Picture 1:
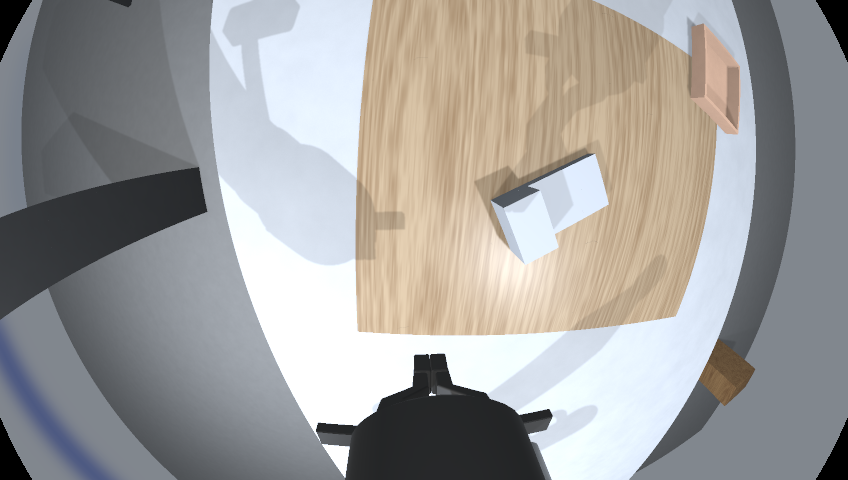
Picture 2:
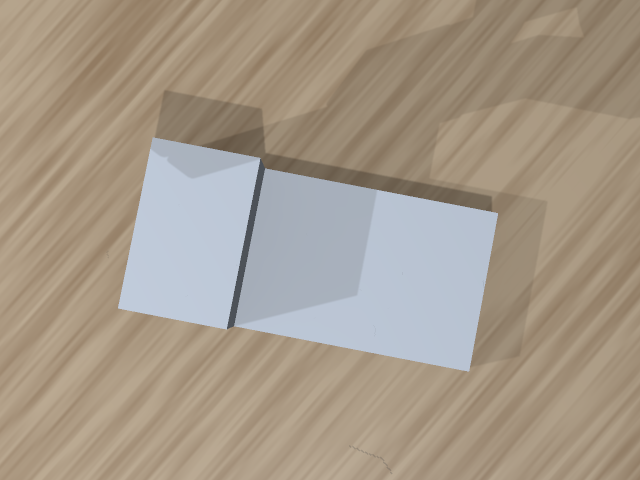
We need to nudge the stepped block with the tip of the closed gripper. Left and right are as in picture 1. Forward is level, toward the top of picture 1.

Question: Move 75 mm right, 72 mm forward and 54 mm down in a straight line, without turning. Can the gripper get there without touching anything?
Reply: Yes
